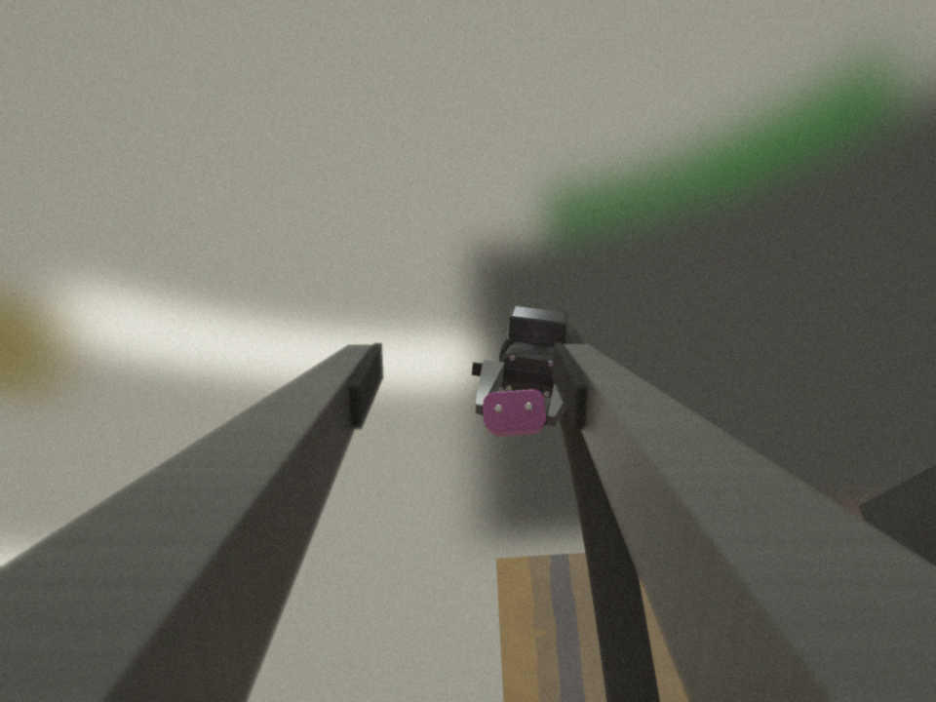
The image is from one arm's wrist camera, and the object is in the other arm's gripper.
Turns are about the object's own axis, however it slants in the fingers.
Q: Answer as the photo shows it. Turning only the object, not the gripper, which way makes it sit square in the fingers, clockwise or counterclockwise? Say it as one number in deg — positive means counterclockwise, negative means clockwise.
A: -13

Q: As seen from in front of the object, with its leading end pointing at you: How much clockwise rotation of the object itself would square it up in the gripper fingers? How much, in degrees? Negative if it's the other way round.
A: 13

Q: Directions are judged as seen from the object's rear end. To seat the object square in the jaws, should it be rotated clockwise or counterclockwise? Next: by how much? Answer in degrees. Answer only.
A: Counterclockwise, 13°

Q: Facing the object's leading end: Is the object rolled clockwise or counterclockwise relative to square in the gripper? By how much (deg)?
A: Counterclockwise, 13°
